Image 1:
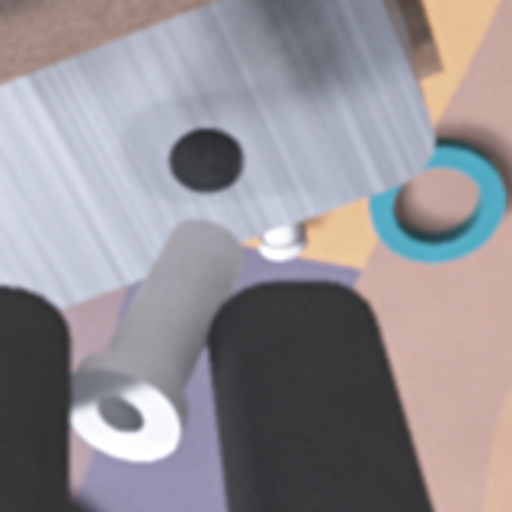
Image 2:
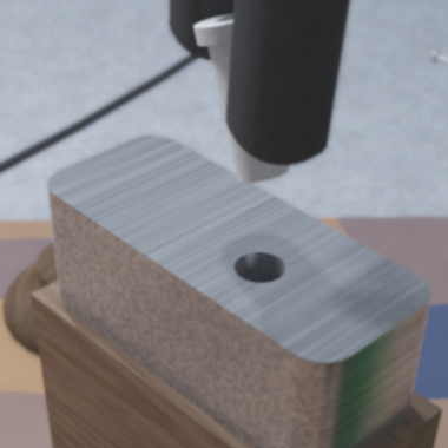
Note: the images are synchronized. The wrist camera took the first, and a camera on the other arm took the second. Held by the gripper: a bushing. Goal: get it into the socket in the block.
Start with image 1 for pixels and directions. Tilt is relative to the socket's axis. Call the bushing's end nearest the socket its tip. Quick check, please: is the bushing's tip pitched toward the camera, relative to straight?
Yes
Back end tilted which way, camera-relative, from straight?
Away from the camera.
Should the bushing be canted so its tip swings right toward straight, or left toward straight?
Left
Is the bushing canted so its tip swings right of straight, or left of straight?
Right
